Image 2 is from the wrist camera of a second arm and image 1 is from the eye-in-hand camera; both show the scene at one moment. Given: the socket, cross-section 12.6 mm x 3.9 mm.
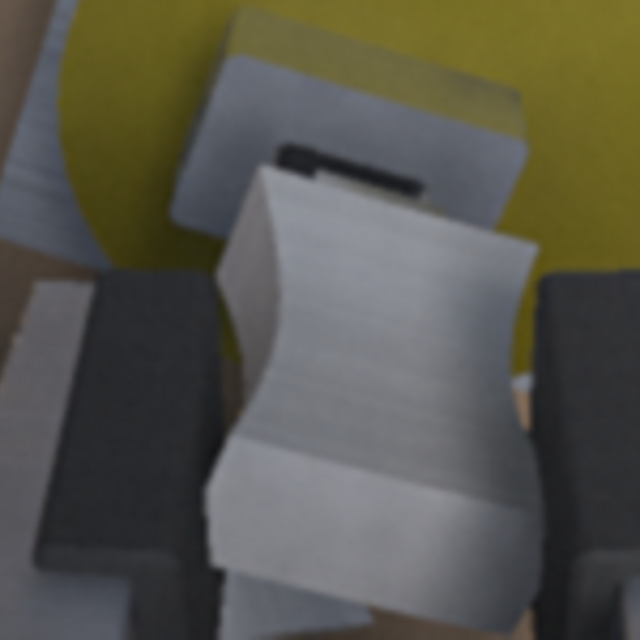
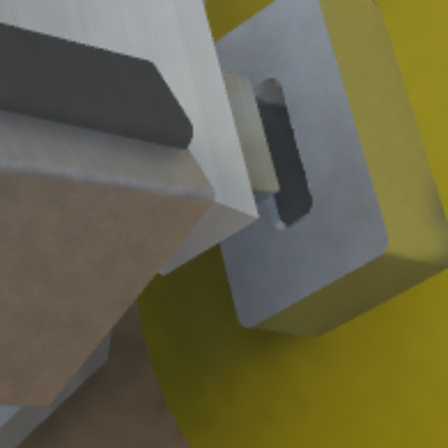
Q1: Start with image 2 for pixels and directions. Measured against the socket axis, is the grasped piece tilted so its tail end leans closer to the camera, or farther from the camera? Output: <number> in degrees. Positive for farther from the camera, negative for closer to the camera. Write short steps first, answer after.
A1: If it were straight, the grasped piece would be seen about 44° from end-on
It's seen about 44° from end-on
Its tail end leans 44 - 44 = 0°
=> 0
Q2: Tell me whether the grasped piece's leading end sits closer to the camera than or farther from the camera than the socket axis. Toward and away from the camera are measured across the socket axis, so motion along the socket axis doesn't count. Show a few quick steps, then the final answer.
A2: Image 2: leading end at (255, 140), socket at (276, 152)
Image 1: leading end at (376, 200), socket at (347, 184)
Let g be the gap along the axis, d the offset away from image 2's camera, and s the offset downward in image 2
s ≈ -0.7 mm
In image 2 it looks 1.9 mm out along the axis: 0.69 g + 0.73 d = 1.9
In image 1 it looks 2.4 mm across the axis (right is positive): -0.81 d + 0.59 s = 2.4
Solving: g = 6.4 mm, d = -3.5 mm
=> Closer
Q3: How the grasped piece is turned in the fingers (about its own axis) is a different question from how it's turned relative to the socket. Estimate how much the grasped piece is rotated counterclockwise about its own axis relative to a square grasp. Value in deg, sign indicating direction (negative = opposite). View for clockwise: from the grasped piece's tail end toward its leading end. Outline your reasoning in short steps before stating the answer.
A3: Across its leading end, its midline runs from (241, 85) to (270, 196)
Square in the fingers, that would run from (227, 98) to (284, 184)
So it's rolled about 19° clockwise
=> -19
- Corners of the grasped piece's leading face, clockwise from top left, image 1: (318, 170), (443, 207), (433, 228), (309, 192)
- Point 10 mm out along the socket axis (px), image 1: (345, 250)
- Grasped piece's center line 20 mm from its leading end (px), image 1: (376, 349)
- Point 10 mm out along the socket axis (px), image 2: (195, 134)
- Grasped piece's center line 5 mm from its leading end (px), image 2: (213, 130)
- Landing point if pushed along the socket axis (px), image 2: (306, 151)
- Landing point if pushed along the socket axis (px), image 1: (376, 159)
